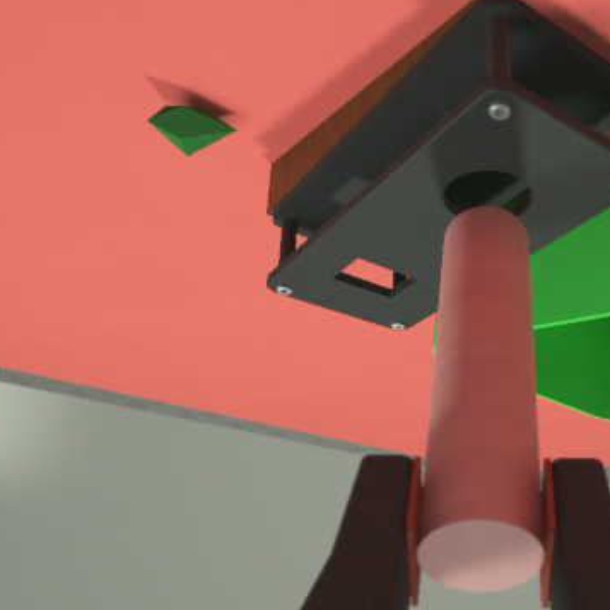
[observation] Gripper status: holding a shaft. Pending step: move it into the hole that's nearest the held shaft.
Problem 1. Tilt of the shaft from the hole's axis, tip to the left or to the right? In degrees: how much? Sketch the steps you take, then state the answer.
Tip at (486, 243)
50 mm back along its center line: (484, 371)
If it were straight, that would be at (489, 422)
The difference has a component of 4.4 px to the left
At about 4.32 px/mm, that's 4.4 / 4.32 = 1.0 mm
Its tail end leans asin(1.0 / 50) = 1° that way, so its tip points to the right
=> Right, 1°
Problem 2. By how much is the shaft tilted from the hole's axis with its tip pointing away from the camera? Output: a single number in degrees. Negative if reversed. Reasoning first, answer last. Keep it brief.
If it were straight, the shaft would be seen about 59° from end-on
It's seen about 34° from end-on
Its tail end leans 59 - 34 = 25° nearer to the camera, so its tip points further from the camera
=> 25
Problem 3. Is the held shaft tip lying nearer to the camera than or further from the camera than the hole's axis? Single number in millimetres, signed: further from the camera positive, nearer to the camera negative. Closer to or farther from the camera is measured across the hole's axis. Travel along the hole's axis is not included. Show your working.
Tip at (486, 243), hole at (487, 198)
Gap along the axis ≈ 12.0 mm
Pushed straight in, it lands at (485, 205)
Its miss has a component of 6.7 px further from the camera
Scale that way ≈ 2.18 px/mm
Offset = 6.7 / 2.18 = 3.1 mm
=> 3.1
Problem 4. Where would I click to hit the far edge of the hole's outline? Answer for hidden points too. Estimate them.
(488, 223)
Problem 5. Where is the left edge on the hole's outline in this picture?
(442, 199)
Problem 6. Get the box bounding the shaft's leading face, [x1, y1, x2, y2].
[444, 206, 528, 277]
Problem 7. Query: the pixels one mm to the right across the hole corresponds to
3.8
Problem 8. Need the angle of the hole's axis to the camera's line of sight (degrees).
55°
